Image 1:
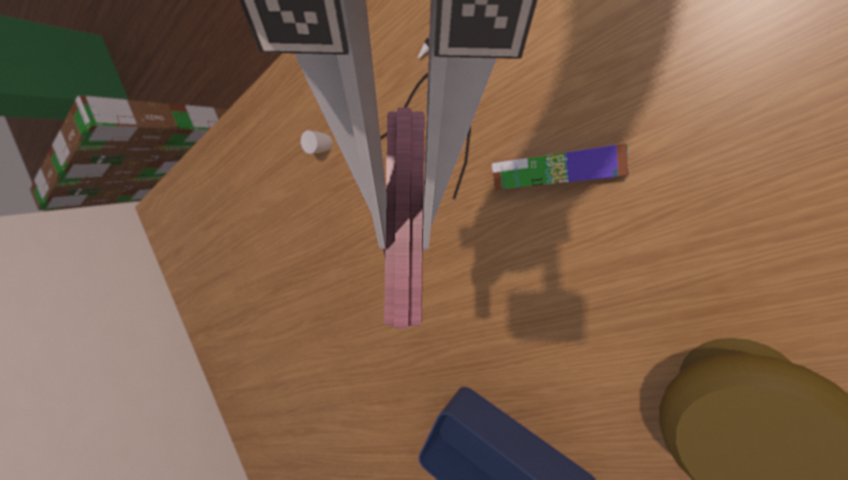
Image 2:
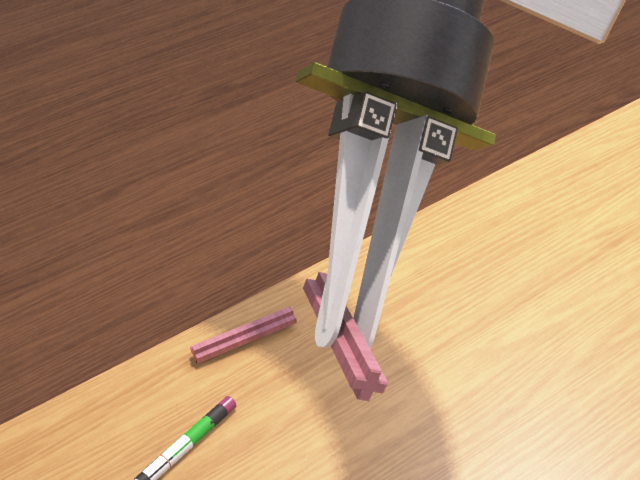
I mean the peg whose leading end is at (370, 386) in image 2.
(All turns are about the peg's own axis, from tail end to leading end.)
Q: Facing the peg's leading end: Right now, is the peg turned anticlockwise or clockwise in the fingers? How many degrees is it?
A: anticlockwise, 4.8 degrees
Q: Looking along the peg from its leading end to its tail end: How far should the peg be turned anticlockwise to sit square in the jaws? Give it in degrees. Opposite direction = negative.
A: -4.8
